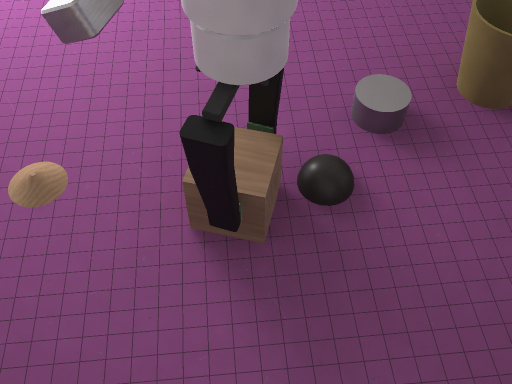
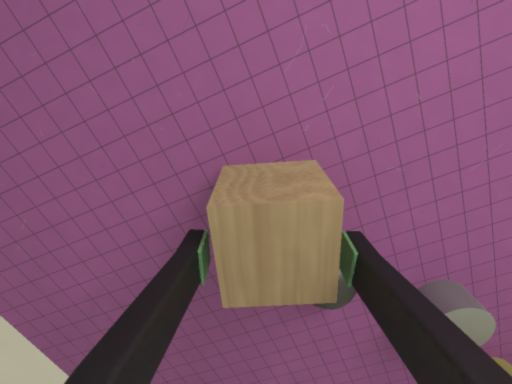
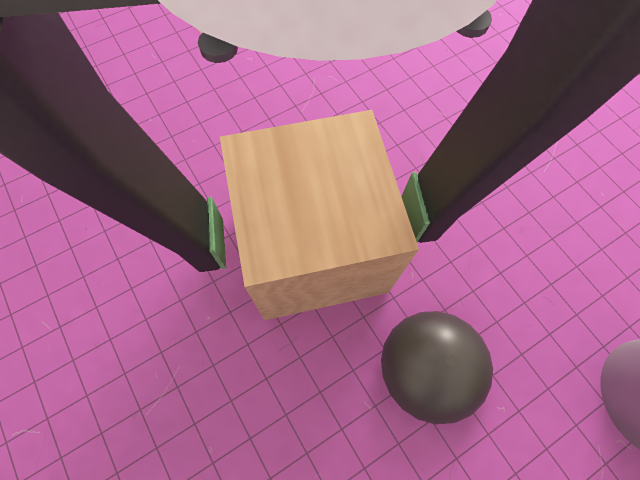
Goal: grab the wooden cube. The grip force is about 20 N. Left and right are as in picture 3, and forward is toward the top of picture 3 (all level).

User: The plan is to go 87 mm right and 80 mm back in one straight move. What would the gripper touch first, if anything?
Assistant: The wooden cube
